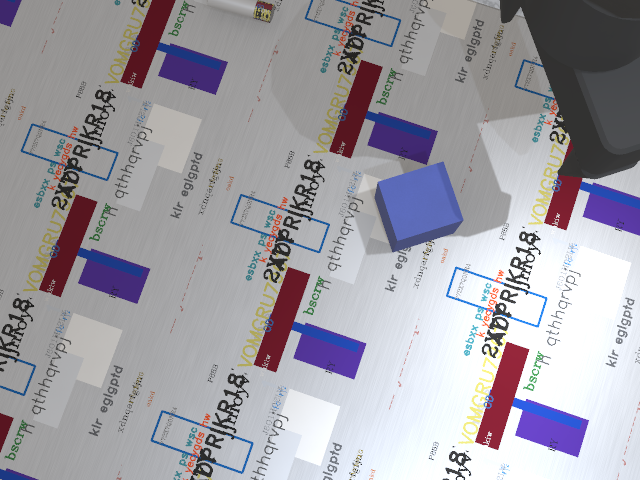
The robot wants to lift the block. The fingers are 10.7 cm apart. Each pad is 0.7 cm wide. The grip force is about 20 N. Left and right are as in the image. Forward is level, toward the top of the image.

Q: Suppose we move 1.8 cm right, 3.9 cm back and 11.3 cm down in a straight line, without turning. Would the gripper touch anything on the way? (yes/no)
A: yes
